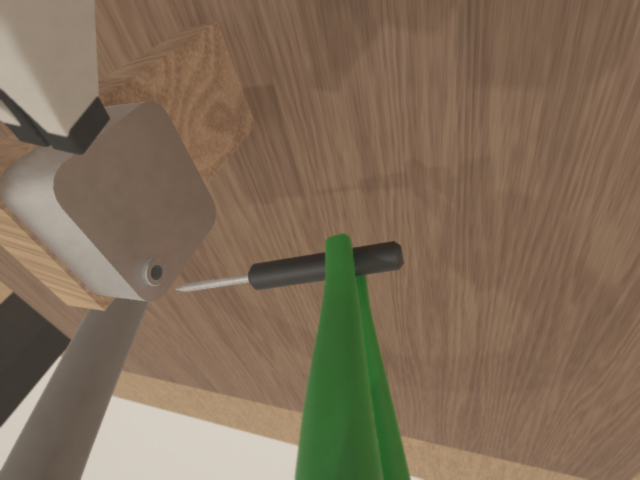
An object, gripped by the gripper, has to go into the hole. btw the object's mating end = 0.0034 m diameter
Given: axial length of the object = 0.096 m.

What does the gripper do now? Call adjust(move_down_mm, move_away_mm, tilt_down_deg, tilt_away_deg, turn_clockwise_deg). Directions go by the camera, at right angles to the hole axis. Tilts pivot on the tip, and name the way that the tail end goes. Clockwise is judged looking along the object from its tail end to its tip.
adjust(-6.2, -8.0, 13, -5, 0)
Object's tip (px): x=175, y=289
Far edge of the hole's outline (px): x=162, y=273
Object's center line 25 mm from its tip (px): x=228, y=281
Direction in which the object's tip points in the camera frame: [-0.96, 0.16, 0.24]
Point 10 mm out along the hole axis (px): x=175, y=274
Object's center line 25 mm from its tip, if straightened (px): x=224, y=294
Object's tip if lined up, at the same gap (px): x=164, y=273
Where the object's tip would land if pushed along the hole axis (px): x=168, y=288
